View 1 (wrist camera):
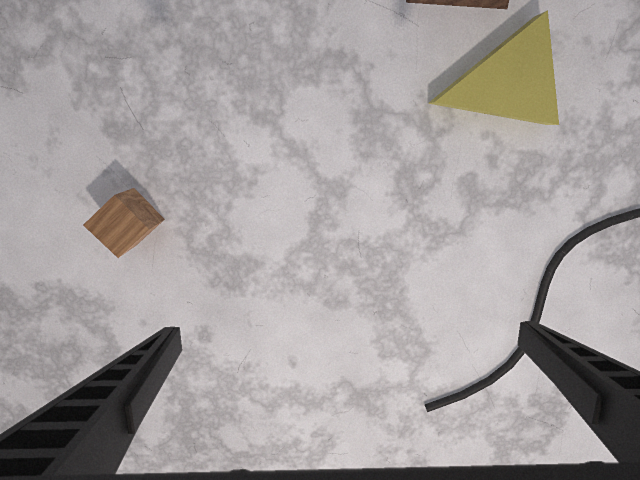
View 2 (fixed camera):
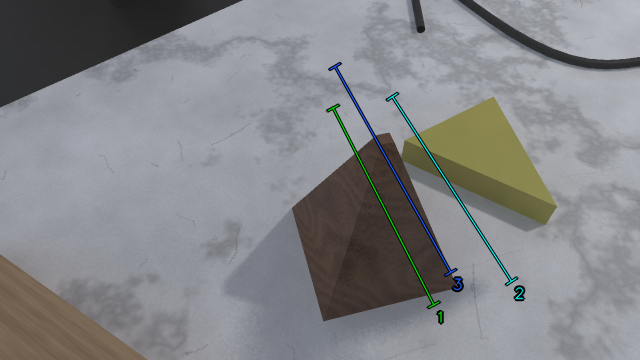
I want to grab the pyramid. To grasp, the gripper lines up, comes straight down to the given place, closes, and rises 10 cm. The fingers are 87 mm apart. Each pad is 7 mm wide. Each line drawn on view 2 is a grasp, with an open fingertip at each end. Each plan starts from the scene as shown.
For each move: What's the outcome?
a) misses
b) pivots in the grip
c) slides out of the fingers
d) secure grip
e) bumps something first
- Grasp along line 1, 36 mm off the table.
d
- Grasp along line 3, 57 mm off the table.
d
